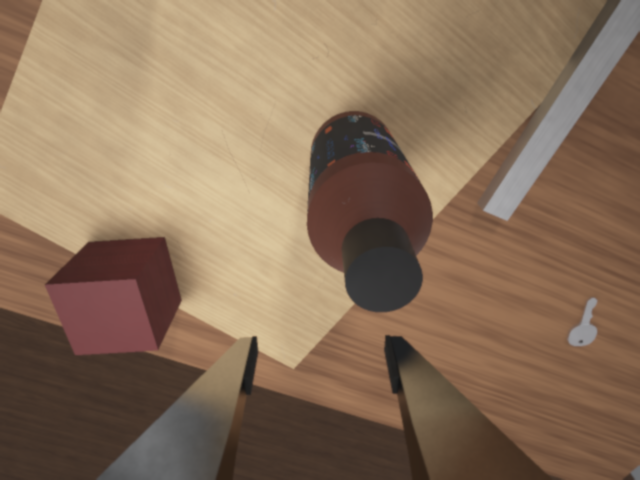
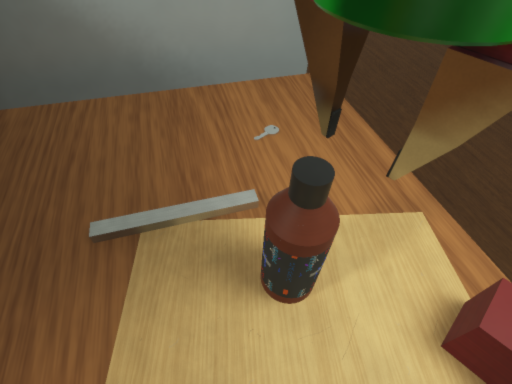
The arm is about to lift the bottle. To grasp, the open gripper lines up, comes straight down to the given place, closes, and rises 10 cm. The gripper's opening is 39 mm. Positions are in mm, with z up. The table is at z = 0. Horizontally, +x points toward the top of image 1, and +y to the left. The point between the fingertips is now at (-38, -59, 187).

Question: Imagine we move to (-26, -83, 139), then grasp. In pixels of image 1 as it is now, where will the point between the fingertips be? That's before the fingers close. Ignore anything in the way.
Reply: (380, 238)

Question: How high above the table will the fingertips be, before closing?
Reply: 139 mm

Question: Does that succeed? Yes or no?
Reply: Yes

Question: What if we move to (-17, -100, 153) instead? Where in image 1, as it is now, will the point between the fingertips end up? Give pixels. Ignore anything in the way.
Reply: (436, 233)

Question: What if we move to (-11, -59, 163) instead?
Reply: (320, 230)

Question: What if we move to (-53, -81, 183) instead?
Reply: (387, 371)

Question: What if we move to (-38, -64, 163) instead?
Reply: (333, 297)
